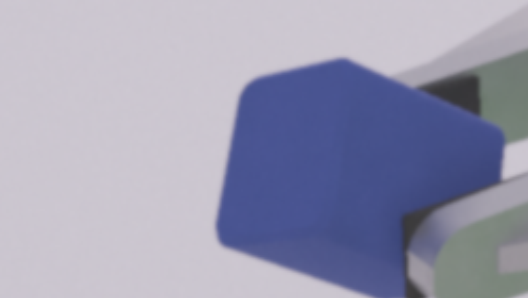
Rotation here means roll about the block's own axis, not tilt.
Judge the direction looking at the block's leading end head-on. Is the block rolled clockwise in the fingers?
No
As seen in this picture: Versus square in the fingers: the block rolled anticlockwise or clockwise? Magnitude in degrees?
Anticlockwise, 28 degrees
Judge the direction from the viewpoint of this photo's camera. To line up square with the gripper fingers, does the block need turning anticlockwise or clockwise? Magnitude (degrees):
Clockwise, 28 degrees
